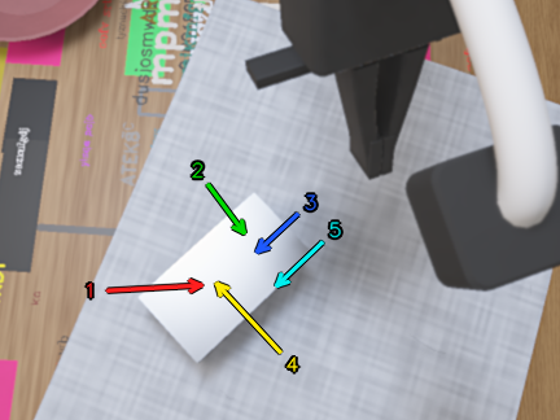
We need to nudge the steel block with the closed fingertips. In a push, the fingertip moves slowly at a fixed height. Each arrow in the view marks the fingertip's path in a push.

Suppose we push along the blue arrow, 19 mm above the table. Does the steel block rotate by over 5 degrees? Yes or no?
No
